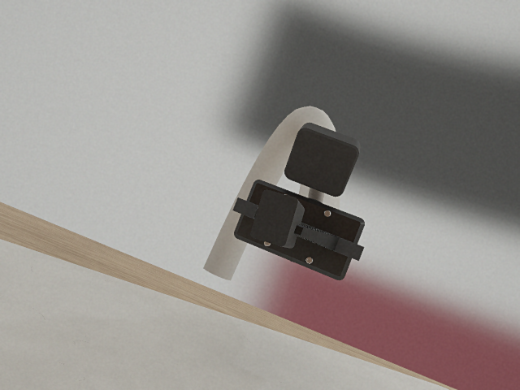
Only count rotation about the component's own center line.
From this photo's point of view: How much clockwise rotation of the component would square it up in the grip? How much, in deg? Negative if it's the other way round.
5

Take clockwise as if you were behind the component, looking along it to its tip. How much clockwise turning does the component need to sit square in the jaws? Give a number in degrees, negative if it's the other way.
-5

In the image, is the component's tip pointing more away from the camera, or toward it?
Toward

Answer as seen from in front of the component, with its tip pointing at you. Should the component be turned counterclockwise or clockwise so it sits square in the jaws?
Clockwise
